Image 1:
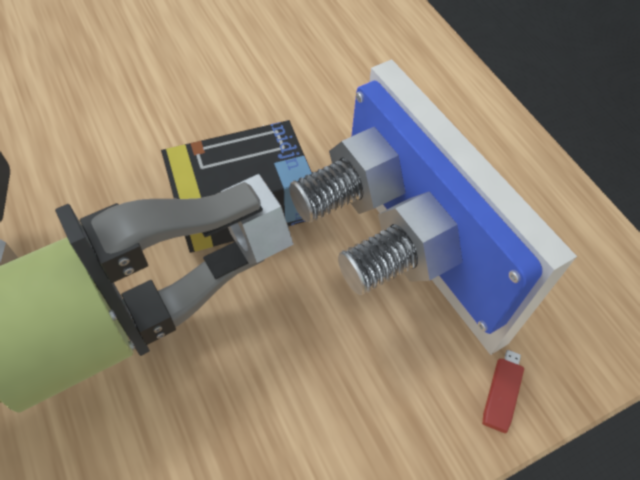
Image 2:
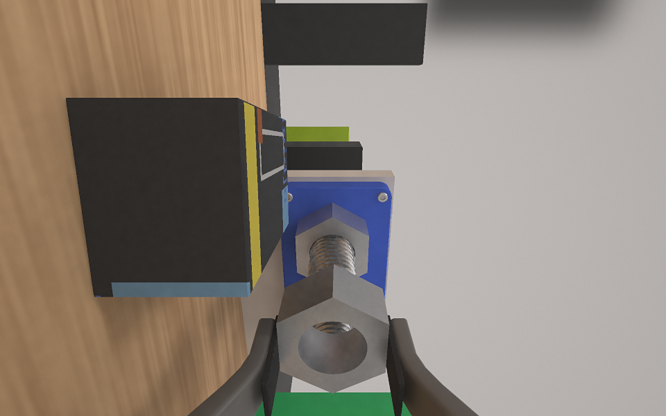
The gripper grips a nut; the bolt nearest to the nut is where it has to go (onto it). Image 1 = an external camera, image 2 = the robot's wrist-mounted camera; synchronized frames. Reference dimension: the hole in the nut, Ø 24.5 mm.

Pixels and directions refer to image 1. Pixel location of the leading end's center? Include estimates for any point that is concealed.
[272, 212]
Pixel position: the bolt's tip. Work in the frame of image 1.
[299, 203]
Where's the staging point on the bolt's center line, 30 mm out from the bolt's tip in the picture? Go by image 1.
[247, 227]
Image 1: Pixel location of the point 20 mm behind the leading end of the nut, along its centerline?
[236, 228]
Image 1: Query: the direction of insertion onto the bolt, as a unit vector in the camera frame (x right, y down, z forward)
[0.86, -0.43, 0.29]
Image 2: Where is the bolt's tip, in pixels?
[332, 290]
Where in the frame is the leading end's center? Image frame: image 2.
[333, 310]
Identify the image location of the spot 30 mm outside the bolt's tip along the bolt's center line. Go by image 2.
[331, 340]
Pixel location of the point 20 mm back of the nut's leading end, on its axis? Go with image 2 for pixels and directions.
[332, 348]
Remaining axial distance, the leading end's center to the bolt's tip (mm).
15.2 mm
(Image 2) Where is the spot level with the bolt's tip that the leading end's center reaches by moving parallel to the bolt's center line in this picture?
[333, 287]
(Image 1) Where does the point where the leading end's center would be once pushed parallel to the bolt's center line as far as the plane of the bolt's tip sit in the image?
[297, 199]
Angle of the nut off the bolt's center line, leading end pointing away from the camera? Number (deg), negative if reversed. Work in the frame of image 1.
-0.9
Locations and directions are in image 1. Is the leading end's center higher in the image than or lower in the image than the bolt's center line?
higher
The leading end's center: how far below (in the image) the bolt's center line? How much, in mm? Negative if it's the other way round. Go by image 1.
-1.8
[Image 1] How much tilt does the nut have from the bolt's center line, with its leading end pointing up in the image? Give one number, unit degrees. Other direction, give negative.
+0.5
